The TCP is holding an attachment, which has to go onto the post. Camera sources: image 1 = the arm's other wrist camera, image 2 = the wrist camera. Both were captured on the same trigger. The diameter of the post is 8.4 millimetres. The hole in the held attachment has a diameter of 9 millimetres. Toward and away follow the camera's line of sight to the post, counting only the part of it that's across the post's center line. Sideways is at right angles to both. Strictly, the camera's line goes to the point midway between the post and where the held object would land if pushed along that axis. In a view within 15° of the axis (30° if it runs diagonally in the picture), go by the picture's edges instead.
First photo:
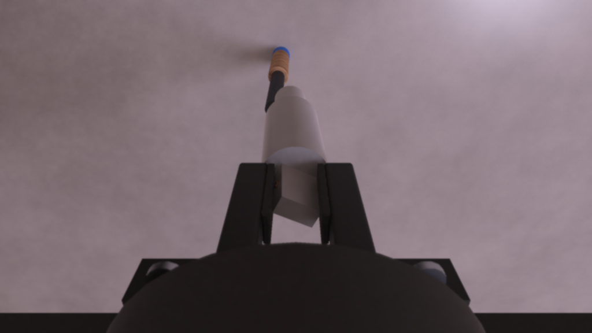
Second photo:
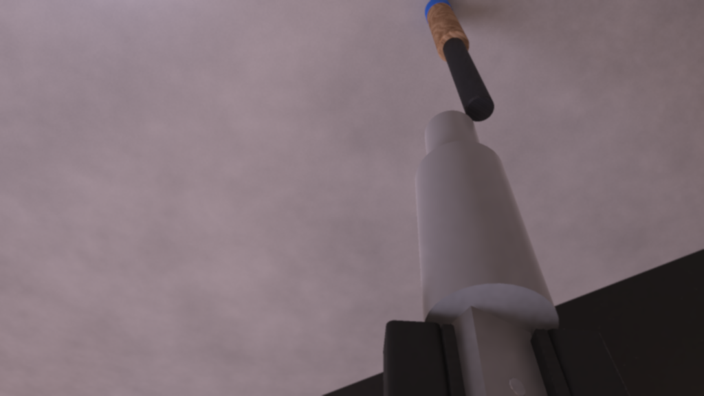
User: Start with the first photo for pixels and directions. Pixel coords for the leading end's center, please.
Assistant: (289, 100)
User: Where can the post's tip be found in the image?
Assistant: (273, 109)
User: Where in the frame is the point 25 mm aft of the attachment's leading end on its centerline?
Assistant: (291, 121)
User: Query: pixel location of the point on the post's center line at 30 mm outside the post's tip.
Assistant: (269, 135)
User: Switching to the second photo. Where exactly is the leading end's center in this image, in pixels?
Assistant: (449, 132)
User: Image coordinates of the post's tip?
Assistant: (479, 109)
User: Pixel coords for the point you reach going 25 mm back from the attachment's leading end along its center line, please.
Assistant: (459, 180)
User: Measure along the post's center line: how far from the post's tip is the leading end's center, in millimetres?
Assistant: 4 mm
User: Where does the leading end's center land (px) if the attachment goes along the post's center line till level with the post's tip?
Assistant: (448, 126)
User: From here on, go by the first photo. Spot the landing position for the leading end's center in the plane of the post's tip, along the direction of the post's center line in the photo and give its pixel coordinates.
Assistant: (290, 97)
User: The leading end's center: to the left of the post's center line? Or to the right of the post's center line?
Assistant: right
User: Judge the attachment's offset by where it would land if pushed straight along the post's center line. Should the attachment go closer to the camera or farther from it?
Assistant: Farther
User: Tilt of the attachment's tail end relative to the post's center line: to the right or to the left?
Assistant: right
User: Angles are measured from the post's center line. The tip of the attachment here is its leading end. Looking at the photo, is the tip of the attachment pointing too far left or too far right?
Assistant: It's pointing too far left.
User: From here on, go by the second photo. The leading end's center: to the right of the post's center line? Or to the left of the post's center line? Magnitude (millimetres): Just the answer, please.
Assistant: left, 10 mm
